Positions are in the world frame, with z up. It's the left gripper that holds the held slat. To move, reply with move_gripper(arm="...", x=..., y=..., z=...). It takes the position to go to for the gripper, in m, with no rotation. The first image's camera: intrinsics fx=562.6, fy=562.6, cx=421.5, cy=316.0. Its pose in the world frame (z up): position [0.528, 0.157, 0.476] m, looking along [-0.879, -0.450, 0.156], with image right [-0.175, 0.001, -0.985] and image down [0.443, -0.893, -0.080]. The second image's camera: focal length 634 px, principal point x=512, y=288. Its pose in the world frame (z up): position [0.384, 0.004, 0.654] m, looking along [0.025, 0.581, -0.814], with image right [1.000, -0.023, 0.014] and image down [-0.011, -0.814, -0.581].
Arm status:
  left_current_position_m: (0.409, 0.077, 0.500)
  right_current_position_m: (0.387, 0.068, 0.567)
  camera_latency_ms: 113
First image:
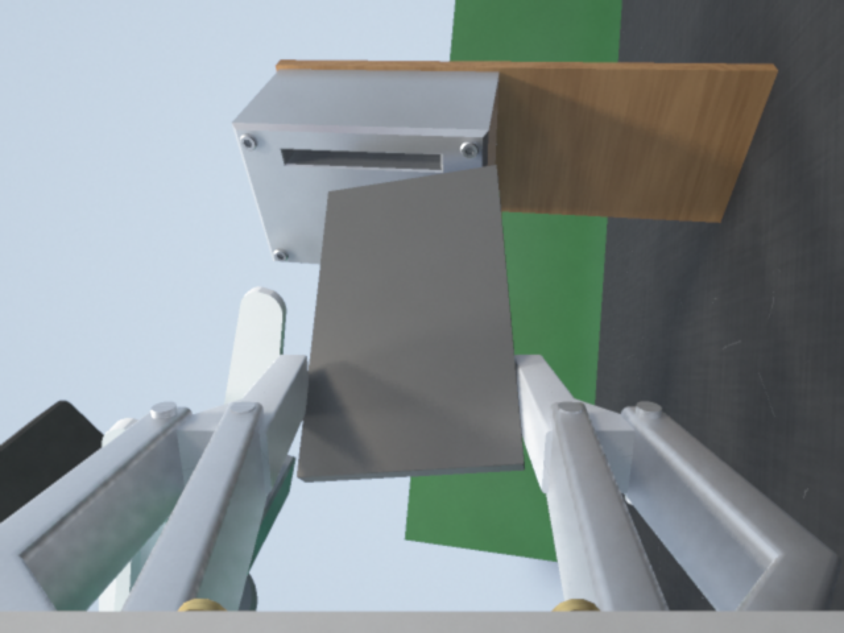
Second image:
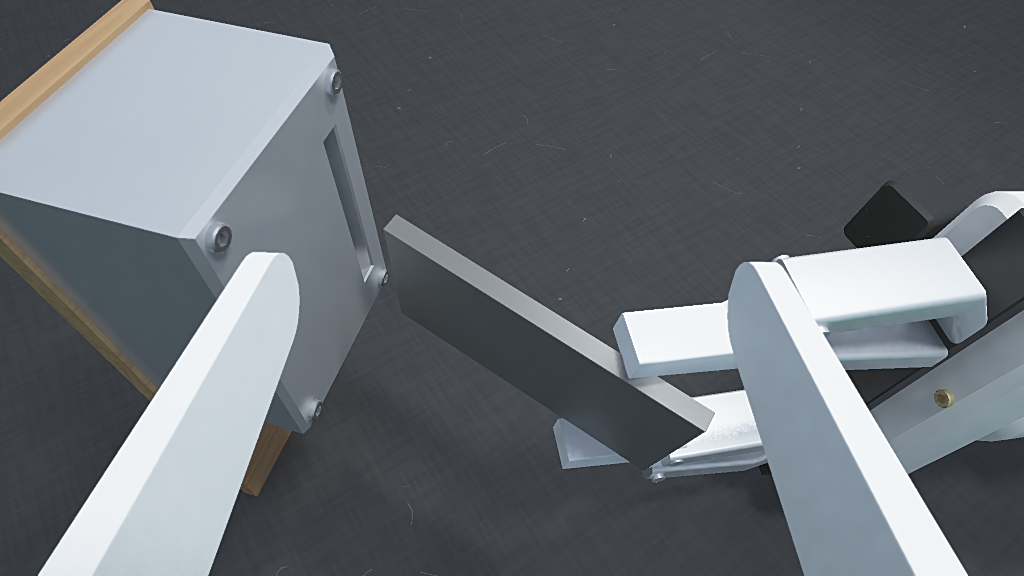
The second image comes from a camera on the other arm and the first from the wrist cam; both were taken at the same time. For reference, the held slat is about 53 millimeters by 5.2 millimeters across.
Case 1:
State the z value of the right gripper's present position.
0.567 m

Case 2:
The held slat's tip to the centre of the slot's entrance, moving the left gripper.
move_gripper(arm="left", x=0.399, y=0.082, z=0.519)

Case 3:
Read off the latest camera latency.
113 ms

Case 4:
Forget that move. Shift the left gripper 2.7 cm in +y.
move_gripper(arm="left", x=0.409, y=0.104, z=0.500)
